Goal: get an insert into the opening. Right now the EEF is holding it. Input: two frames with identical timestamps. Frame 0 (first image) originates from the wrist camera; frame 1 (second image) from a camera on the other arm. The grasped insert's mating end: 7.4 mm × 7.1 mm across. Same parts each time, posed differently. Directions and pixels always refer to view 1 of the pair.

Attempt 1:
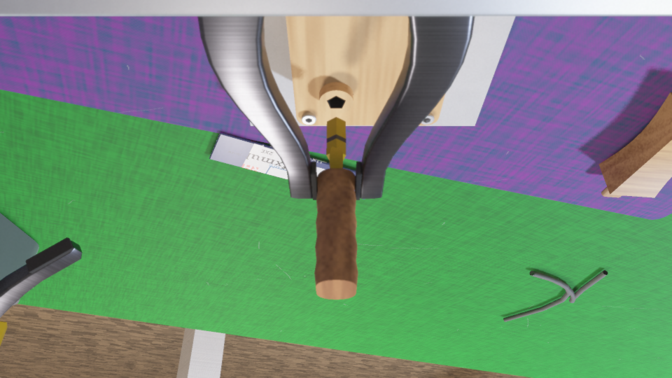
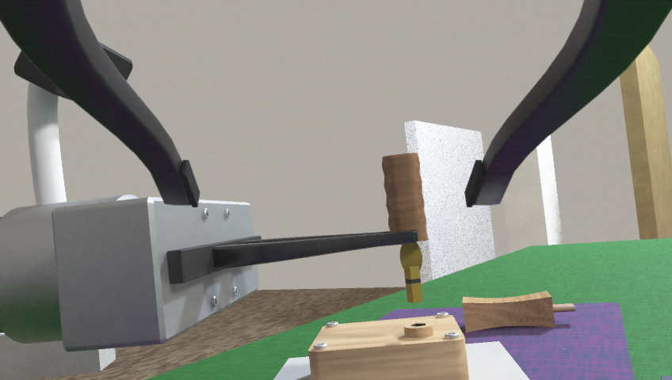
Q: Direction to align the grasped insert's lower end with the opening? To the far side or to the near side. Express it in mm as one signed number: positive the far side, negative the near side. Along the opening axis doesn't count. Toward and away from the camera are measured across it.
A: 0.0
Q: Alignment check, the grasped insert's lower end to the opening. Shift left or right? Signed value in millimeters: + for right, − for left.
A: 0.0
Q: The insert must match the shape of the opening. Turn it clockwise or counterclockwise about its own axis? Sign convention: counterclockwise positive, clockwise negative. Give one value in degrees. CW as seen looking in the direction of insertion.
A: 0
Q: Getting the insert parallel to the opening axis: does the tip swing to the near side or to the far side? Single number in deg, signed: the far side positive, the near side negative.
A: 0
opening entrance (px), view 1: (336, 102)
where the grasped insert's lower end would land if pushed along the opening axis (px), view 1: (336, 102)
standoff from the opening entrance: 10.8 mm

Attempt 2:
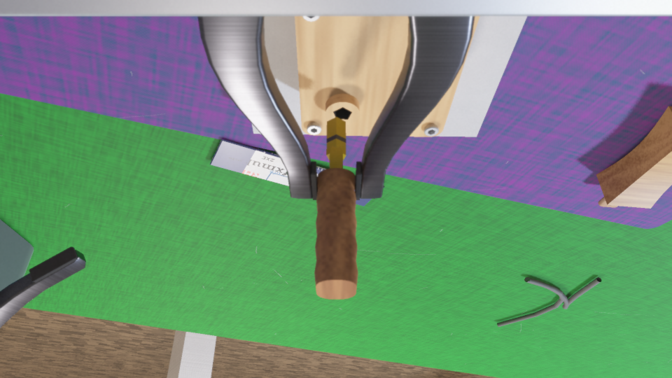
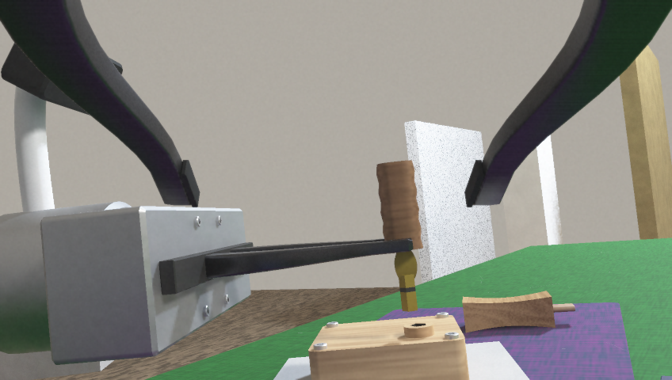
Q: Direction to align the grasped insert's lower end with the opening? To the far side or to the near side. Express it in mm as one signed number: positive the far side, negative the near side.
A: 3.0
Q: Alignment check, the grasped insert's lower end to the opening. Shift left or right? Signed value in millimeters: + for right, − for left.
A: 2.5
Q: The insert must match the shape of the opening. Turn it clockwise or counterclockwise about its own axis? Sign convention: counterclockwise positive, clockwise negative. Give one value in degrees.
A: -1
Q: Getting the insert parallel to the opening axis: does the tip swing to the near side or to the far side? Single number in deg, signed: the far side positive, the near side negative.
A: 0
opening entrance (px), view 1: (342, 114)
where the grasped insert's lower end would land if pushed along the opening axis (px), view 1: (336, 109)
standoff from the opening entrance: 7.5 mm
